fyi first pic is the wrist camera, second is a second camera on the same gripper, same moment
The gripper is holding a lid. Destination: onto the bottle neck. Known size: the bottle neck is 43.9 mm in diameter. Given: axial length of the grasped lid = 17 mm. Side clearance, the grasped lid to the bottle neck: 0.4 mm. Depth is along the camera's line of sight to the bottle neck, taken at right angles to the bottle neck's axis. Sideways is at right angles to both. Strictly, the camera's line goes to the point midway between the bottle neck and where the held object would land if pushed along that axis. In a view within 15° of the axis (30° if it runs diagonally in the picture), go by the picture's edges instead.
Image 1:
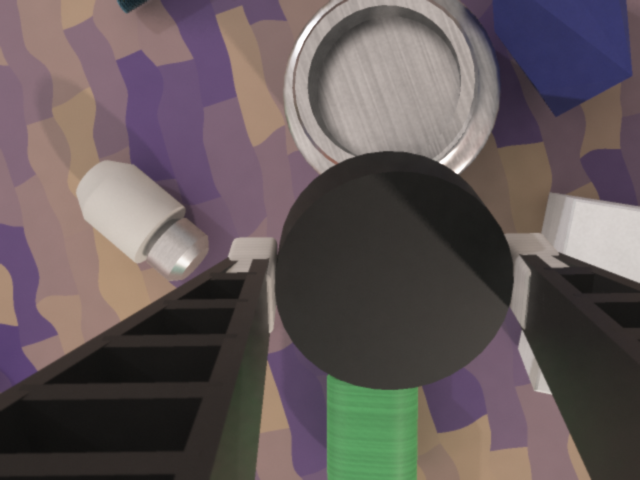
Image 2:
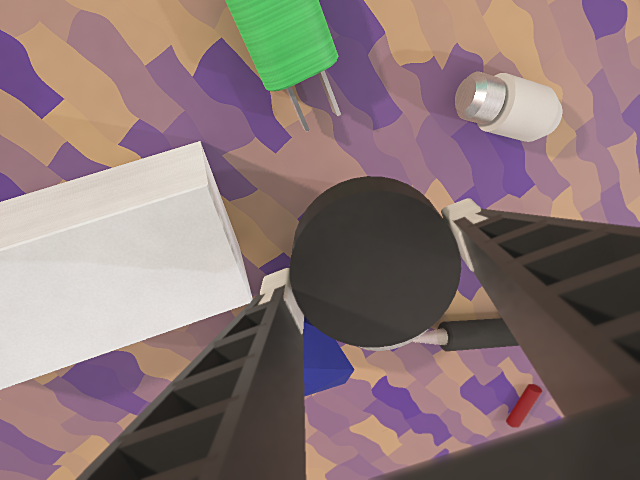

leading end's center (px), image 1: (386, 255)
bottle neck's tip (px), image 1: (382, 84)
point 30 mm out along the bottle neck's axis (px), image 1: (368, 66)
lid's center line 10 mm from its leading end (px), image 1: (390, 273)
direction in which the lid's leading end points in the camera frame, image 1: [0.00, -0.35, 0.94]
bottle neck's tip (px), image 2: (394, 307)
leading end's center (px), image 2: (369, 251)
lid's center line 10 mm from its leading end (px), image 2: (372, 264)
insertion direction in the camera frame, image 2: [-0.26, -0.48, 0.83]
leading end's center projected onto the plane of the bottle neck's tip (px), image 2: (355, 230)
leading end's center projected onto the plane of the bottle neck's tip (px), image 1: (391, 248)
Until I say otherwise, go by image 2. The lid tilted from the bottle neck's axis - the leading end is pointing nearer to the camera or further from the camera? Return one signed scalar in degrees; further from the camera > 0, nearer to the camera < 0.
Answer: 16
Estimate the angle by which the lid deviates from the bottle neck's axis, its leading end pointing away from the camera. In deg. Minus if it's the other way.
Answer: 16
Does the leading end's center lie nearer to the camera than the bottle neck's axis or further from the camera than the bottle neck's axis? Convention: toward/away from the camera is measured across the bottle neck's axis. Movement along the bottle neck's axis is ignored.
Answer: nearer
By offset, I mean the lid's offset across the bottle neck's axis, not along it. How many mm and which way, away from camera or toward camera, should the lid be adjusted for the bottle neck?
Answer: 38.6 mm away from the camera.
